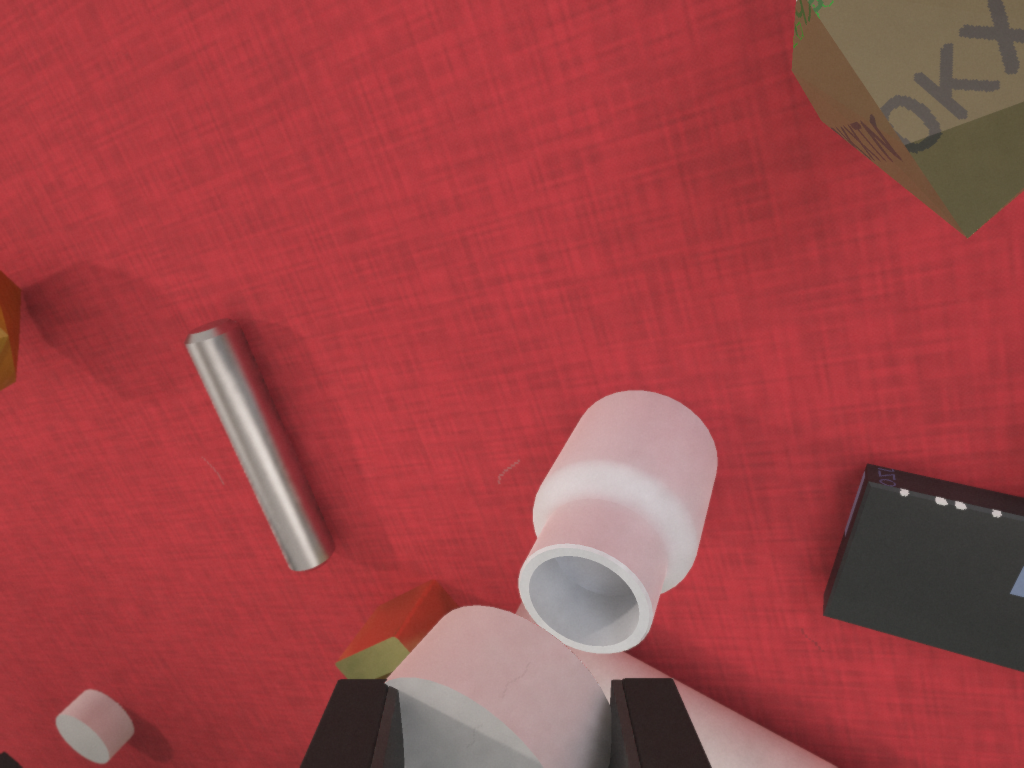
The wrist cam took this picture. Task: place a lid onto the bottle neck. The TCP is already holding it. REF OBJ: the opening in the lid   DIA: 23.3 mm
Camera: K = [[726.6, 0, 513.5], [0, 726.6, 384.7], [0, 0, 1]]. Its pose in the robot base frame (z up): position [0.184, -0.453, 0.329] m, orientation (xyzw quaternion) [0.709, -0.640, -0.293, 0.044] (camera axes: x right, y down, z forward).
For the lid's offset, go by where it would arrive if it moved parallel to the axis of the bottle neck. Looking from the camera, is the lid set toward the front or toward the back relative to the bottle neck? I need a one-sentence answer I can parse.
It is set toward the front.

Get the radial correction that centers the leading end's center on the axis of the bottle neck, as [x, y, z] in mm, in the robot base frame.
[-6.7, -1.5, 0.0]

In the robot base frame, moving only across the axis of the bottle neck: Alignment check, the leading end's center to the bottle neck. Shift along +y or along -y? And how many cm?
-y, 0.2 cm

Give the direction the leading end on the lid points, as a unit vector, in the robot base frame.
[-0.01, -0.17, -0.99]

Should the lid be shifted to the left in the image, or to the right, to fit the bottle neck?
It should be shifted to the right.

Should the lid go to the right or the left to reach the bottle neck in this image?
The right

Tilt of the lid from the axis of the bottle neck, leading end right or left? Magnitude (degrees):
Right, 9.4°

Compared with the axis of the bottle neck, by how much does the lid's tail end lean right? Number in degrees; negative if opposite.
-9.4

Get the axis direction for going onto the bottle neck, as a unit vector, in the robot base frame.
[0.00, 0.00, -1.00]

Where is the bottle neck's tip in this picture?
[582, 602]

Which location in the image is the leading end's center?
[519, 693]

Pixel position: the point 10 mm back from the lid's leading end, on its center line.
[476, 754]

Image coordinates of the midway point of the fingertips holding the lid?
[505, 744]

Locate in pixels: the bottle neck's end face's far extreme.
[564, 643]

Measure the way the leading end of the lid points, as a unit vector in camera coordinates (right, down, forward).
[0.51, -0.40, 0.76]

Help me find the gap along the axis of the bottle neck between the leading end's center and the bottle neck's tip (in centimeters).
2.5 cm

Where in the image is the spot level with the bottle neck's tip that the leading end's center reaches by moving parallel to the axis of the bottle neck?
[575, 568]

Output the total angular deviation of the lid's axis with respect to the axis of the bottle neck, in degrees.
9.6°
